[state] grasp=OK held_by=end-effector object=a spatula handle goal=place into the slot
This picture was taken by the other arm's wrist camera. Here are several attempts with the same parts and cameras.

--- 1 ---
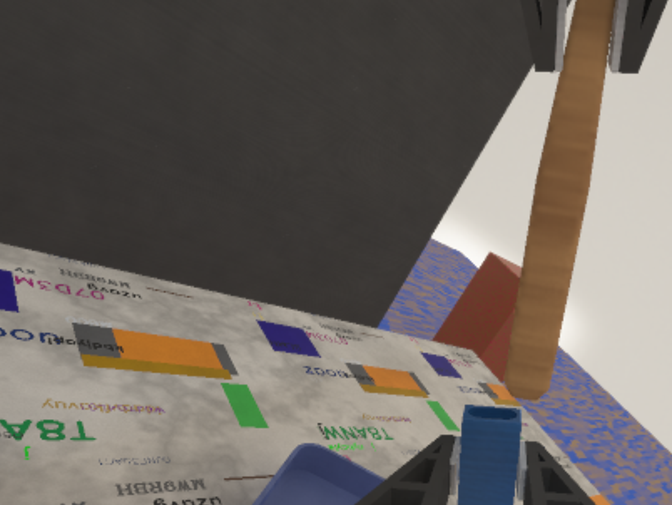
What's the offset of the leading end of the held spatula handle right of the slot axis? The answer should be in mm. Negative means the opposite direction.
9

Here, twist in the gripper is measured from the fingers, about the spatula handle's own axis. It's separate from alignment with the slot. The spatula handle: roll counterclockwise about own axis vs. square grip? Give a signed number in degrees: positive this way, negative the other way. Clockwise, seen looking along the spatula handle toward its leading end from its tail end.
-1

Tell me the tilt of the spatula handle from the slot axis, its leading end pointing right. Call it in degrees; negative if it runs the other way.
-4

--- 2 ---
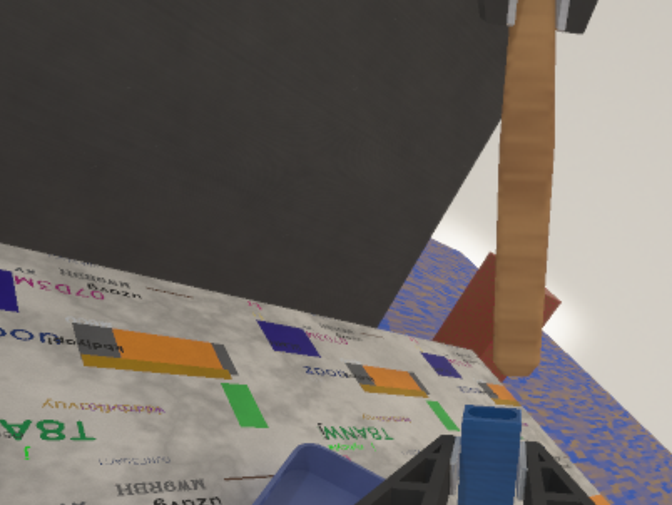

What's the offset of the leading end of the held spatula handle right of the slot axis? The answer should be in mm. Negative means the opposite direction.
6

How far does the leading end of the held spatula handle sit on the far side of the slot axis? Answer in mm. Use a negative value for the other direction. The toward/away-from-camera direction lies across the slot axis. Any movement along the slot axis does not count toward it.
0

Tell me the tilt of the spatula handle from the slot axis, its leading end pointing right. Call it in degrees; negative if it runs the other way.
3

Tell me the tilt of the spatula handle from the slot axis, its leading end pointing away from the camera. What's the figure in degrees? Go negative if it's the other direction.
0
